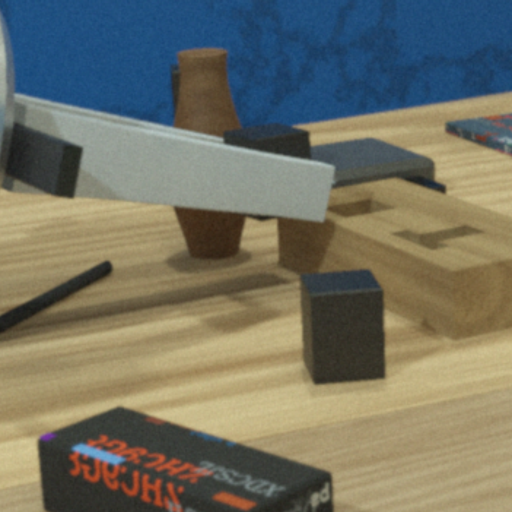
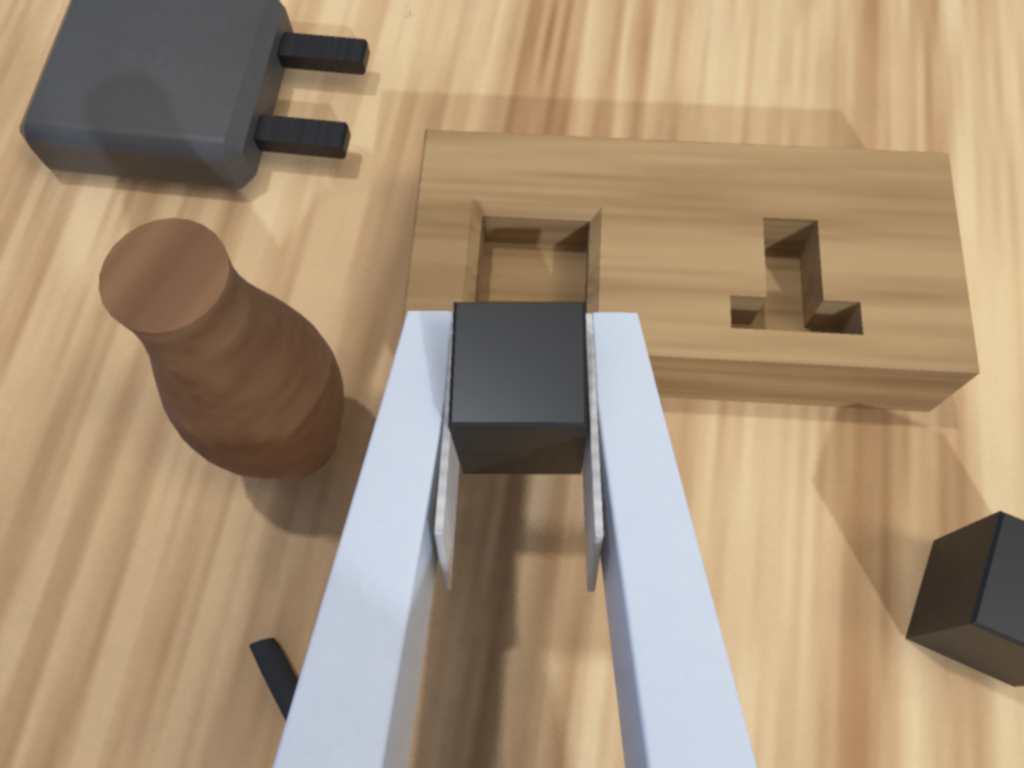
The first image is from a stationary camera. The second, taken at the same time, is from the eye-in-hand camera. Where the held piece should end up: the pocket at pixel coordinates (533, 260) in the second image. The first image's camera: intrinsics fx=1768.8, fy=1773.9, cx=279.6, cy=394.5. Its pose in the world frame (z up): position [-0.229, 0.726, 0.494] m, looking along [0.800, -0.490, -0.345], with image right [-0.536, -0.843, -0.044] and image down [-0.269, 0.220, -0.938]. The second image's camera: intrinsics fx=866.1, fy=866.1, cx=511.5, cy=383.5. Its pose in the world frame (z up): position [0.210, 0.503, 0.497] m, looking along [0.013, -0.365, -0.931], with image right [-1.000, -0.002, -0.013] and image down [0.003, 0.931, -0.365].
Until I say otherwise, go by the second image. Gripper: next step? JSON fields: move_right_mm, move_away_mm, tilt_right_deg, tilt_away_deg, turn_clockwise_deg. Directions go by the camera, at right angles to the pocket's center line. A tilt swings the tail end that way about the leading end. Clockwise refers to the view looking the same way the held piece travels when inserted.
{"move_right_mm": 1.4, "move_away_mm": 30.8, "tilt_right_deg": 1, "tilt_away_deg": 0, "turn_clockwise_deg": 3}
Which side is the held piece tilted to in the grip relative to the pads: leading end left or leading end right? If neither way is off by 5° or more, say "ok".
ok
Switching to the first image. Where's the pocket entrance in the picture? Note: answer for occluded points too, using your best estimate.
[359, 203]
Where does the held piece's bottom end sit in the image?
[270, 211]
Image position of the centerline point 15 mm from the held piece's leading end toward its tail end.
[267, 162]
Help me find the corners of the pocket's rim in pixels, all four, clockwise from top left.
[314, 202], [370, 192], [404, 205], [348, 215]
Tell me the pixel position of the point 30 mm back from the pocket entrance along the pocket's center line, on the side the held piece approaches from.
[356, 106]
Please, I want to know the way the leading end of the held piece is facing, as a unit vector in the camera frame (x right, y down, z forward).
[0.06, 0.94, 0.33]
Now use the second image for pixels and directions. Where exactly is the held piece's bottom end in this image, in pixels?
[523, 419]
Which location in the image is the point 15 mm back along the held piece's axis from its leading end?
[520, 385]
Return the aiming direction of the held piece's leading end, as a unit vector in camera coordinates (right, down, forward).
[0.04, 0.37, 0.93]
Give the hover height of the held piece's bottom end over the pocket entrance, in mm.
2.5
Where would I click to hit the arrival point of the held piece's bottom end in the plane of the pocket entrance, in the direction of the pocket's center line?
[523, 424]
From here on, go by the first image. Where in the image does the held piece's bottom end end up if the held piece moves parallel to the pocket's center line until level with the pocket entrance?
[271, 220]
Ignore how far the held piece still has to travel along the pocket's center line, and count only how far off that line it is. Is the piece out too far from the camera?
No
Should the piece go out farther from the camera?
Yes
